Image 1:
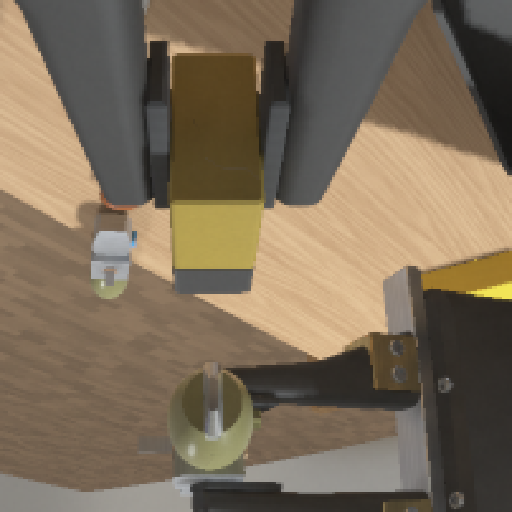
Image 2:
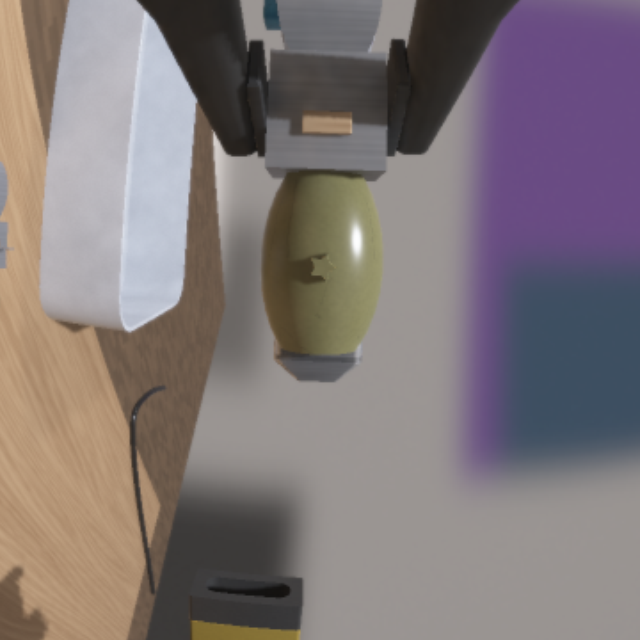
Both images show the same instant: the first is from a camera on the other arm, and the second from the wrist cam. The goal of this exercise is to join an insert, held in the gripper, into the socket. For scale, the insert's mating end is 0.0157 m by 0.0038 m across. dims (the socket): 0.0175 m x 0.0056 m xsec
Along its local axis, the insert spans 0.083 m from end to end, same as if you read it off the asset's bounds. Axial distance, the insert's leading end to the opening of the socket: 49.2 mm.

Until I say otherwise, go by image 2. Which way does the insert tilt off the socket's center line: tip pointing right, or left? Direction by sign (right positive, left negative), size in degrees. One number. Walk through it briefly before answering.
Tip at (316, 380)
50 mm back along its center line: (326, 105)
If it were straight, that would be at (331, 104)
The difference has a component of 5.0 px left
At about 5.48 px/mm, that's 5.0 / 5.48 = 0.9 mm
Its tail end leans asin(0.9 / 50) = 1° that way, so its tip points right
So: 1

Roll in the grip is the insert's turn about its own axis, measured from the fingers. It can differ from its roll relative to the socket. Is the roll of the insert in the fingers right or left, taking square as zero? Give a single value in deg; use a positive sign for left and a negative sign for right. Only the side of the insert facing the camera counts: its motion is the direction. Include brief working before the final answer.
Across its tip, its midline runs from (296, 379) to (336, 381)
Square in the fingers, that would run from (296, 379) to (336, 381)
So it's rolled about 0°
So: 0

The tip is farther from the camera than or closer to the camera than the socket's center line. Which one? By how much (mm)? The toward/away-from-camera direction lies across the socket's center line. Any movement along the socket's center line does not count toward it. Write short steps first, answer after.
Image 2: tip at (316, 380), socket at (247, 587)
Image 1: tip at (213, 393), socket at (211, 222)
Let g be the gap along the axis, d the offset away from image 2's camera, and s the offset to the right in image 2
s ≈ 10.6 mm
In image 2 it looks 37.5 mm out along the axis: 0.79 g + 0.62 d - 0.03 s = 37.5
In image 1 it looks 1.8 mm across the axis (right is positive): -1.0 d + 0.02 s = 1.8
Solving: g = 49.1 mm, d = -1.6 mm
So: Closer, 1.6 mm
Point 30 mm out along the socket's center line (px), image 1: (208, 305)
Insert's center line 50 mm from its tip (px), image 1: (207, 446)
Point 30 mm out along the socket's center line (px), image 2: (253, 468)
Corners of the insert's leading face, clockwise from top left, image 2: (296, 378), (336, 379), (336, 382), (296, 380)
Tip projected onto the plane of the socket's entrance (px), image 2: (299, 595)
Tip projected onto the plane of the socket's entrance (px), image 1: (221, 288)
